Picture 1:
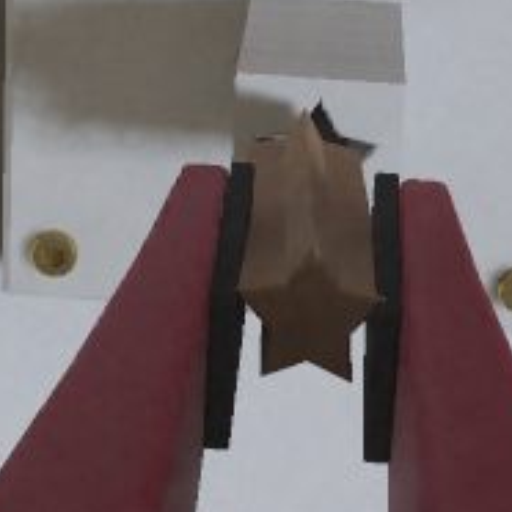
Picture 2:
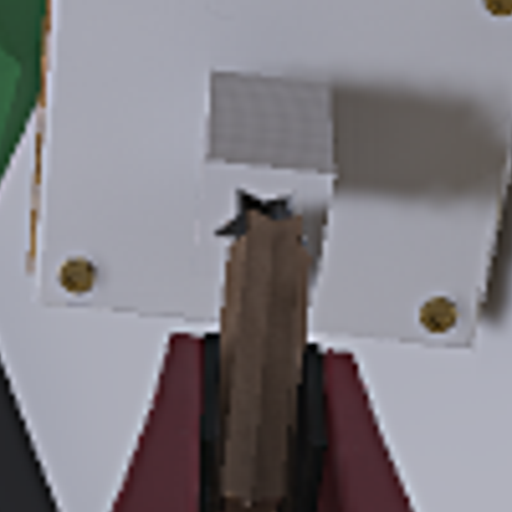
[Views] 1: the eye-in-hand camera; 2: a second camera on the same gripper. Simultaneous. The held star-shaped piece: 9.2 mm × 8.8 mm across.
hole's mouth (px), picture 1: (315,160)
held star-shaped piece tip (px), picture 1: (301,164)
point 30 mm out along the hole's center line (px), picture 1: (305,317)
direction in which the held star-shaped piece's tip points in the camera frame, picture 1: [0.07, -0.14, 0.99]
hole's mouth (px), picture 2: (262,226)
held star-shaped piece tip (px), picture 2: (271,238)
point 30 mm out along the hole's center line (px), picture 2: (260,374)
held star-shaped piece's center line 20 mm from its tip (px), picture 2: (261,358)
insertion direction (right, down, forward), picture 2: [0.01, -0.56, 0.83]
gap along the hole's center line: 1.9 mm
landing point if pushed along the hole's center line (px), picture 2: (271,230)
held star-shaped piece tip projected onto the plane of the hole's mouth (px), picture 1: (302,155)
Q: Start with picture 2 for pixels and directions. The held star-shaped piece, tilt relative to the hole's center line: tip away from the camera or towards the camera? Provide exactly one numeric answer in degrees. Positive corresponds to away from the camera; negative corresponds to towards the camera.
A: -9
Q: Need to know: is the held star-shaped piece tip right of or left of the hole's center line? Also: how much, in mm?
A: 1.1 mm right
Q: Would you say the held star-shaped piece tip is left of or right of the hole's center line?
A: right
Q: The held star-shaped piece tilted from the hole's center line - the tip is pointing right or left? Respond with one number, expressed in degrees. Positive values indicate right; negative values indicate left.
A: 3
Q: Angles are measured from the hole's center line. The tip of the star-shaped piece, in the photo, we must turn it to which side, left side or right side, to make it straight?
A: left
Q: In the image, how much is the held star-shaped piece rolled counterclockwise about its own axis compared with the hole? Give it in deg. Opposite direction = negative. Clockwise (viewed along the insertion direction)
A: 0
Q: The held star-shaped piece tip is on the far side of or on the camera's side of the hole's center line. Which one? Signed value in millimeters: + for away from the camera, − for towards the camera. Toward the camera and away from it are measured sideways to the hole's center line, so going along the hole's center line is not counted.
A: 0.5
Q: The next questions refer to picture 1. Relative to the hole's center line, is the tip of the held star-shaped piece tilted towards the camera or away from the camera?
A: away
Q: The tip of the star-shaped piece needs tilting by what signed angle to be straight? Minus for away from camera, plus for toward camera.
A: +9°
